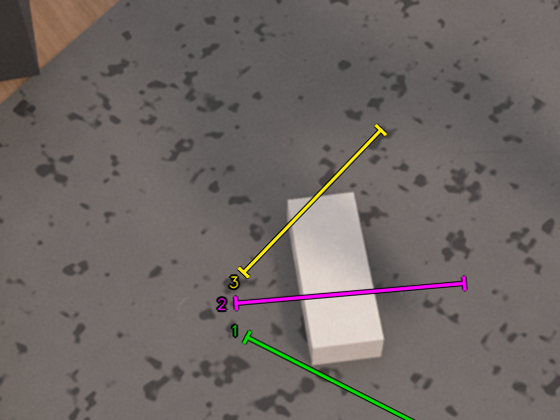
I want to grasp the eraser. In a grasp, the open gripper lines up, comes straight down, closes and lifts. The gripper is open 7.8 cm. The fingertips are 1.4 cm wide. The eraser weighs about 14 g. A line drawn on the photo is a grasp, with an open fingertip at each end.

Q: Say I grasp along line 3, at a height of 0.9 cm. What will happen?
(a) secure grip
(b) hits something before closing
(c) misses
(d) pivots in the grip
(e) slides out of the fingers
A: e
